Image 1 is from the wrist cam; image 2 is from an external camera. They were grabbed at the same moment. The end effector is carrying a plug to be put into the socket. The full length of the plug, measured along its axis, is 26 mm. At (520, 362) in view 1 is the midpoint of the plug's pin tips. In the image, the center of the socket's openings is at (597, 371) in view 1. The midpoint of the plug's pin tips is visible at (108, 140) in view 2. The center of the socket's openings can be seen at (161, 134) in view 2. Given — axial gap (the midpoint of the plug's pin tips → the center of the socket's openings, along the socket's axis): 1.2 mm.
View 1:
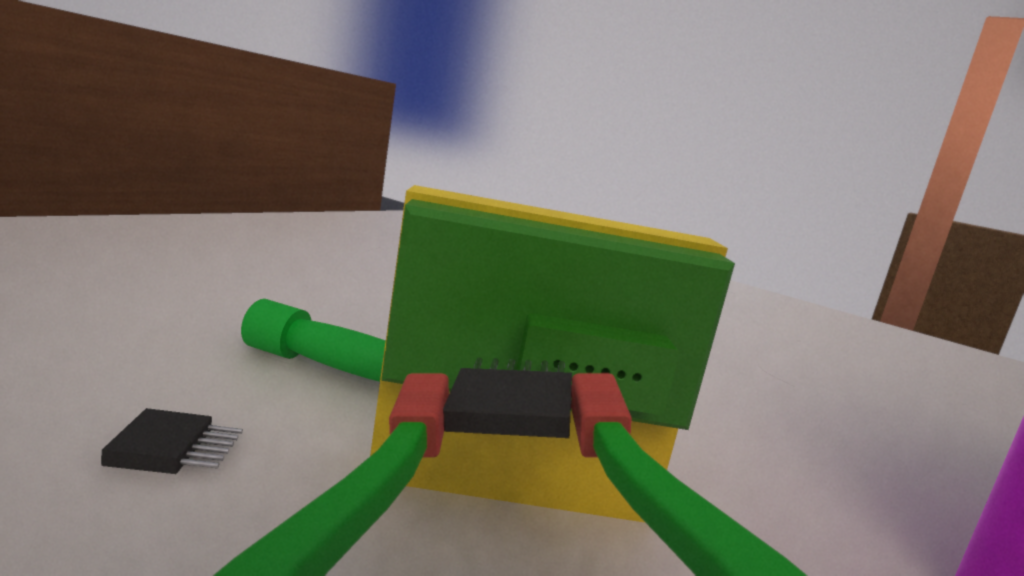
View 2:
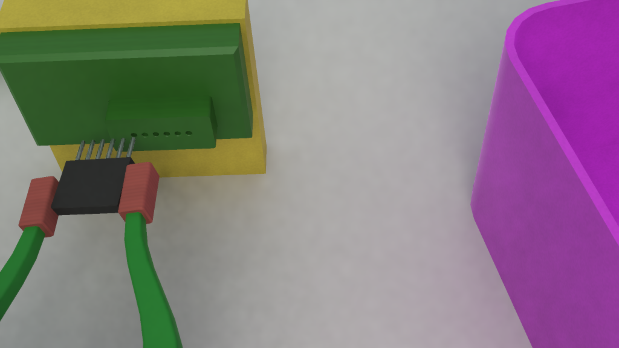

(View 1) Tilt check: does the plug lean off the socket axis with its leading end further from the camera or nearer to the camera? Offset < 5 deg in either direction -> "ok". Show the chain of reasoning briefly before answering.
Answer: Leading end at (520, 362)
20 mm back along its center line: (509, 406)
If it were straight, that would be at (523, 402)
The difference has a component of 1.5 px further from the camera
At about 5.08 px/mm, that's 1.5 / 5.08 = 0.3 mm
Its back end leans asin(0.3 / 20) = 1° that way, so its leading end points nearer to the camera
Answer: ok
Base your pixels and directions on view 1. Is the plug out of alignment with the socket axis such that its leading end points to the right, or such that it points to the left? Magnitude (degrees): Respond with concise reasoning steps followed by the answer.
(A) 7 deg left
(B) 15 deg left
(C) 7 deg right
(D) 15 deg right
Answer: Leading end at (520, 362)
20 mm back along its center line: (509, 406)
If it were straight, that would be at (523, 402)
The difference has a component of 13.9 px to the left
At about 5.5 px/mm, that's 13.9 / 5.5 = 2.5 mm
Its back end leans asin(2.5 / 20) = 7° that way, so its leading end points to the right
Answer: C
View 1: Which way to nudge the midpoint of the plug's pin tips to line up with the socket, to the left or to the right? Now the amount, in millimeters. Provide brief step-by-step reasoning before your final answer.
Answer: Leading end at (520, 362), socket at (597, 371)
Gap along the axis ≈ 1.2 mm
Pushed straight in, it lands at (520, 359)
Its miss has a component of 73.1 px to the left
Scale that way ≈ 4.67 px/mm
Offset = 73.1 / 4.67 = 15.7 mm
Answer: right, 15.7 mm
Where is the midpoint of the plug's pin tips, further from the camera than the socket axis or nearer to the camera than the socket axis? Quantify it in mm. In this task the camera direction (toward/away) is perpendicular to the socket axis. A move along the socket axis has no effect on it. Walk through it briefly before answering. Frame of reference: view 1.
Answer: View 1: leading end at (520, 362), socket at (597, 371)
View 2: leading end at (108, 140), socket at (161, 134)
Let g be the gap along the axis, d the offset away from view 1's camera, and s the offset to the right in view 1
s ≈ -15.7 mm
In view 1 it looks -7.3 mm out along the axis: 0.4 g + 0.91 d + 0.13 s = -7.3
In view 2 it looks 4.2 mm out along the axis: 0.76 g + 0.5 d - 0.41 s = 4.2
Solving: g = 1.2 mm, d = -6.3 mm
Answer: nearer, 6.3 mm
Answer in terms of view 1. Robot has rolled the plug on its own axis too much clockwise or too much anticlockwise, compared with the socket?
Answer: anticlockwise
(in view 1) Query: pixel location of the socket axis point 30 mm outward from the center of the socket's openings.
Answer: (623, 439)
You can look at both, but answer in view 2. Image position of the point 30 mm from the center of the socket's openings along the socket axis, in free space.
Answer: (150, 211)
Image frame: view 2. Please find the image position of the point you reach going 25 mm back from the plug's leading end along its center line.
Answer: (88, 206)
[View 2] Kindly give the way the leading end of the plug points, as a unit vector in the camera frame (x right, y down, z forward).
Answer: [0.09, -0.82, 0.56]
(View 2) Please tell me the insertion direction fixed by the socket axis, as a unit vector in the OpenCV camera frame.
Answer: [-0.01, -0.79, 0.62]
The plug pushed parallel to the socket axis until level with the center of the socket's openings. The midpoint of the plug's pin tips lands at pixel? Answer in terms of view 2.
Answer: (108, 137)
